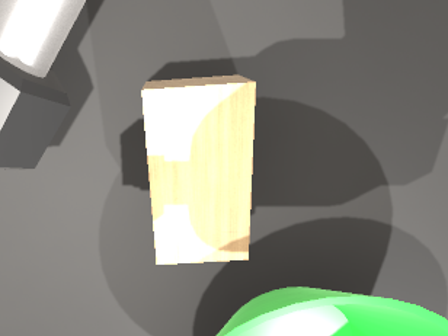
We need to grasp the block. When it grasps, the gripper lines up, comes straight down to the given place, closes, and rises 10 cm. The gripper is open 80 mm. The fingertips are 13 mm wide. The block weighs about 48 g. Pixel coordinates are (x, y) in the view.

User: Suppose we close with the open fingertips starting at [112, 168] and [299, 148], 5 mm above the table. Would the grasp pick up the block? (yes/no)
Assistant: yes
